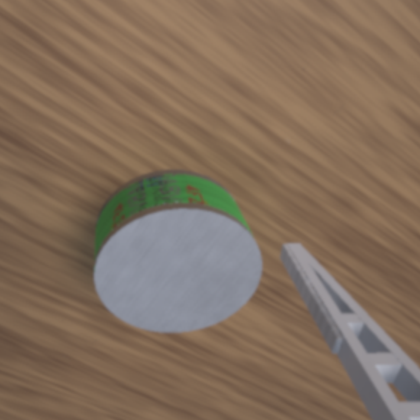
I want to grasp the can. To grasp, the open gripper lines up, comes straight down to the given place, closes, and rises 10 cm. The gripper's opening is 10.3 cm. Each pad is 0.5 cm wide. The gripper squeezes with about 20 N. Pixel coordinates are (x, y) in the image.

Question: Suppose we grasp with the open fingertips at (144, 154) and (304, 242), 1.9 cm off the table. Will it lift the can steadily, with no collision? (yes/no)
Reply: no
